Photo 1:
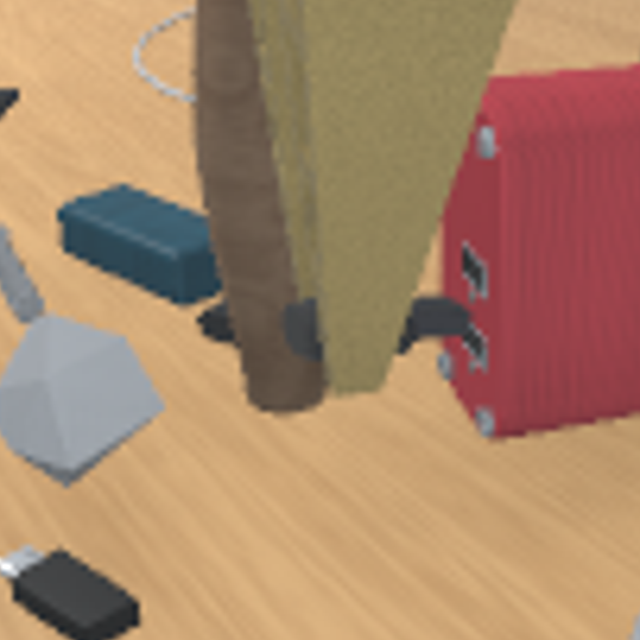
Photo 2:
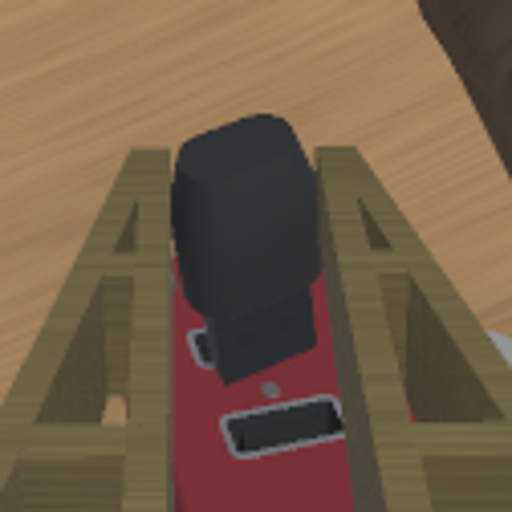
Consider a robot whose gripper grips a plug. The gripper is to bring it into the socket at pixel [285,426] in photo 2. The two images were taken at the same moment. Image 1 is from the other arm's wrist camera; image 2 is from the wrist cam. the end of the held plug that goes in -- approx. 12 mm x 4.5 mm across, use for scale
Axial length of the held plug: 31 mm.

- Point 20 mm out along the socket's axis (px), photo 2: (284, 276)
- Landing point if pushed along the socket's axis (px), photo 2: (264, 374)
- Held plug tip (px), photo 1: (457, 313)
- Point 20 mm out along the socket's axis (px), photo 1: (364, 284)
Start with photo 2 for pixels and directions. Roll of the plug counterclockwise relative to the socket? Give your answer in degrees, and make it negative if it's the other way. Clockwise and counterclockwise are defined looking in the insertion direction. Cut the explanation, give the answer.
8
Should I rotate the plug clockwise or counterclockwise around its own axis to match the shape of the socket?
Clockwise
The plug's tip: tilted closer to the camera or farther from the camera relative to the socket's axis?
Farther
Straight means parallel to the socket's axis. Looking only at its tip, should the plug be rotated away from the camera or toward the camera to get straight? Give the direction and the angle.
Toward the camera, 7°
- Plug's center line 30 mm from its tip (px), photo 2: (236, 152)
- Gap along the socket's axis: 3 mm
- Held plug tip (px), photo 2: (264, 353)
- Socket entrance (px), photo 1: (473, 270)
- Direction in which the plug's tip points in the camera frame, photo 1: [0.87, -0.07, 0.50]
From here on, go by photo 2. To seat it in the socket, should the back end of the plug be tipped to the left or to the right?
right
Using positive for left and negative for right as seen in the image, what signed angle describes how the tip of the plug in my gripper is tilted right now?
-5°
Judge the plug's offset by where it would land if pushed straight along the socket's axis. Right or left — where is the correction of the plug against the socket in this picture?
Right
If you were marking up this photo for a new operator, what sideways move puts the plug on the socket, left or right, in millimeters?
Right, 2 mm
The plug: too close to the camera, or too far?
Too far
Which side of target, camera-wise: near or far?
Far.
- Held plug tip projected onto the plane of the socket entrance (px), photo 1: (473, 311)
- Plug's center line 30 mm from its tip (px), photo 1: (299, 331)
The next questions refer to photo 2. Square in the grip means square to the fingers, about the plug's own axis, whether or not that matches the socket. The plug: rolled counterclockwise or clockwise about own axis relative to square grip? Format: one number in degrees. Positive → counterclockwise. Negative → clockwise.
23
